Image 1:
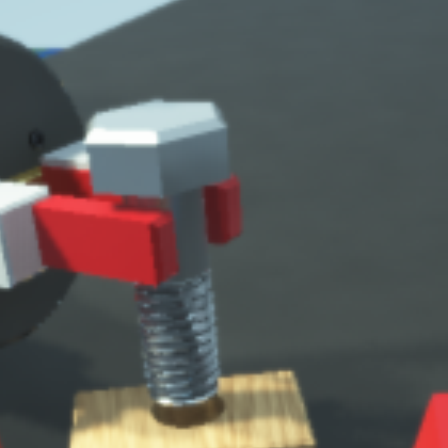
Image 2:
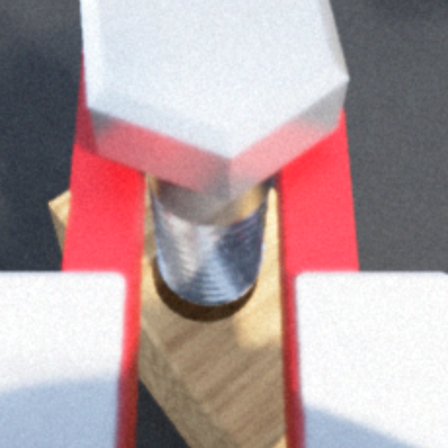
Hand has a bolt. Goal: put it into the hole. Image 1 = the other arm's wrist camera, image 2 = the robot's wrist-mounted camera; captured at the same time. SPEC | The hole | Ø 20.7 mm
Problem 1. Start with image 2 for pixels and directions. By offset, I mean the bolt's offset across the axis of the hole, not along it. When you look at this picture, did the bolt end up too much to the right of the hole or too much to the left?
right
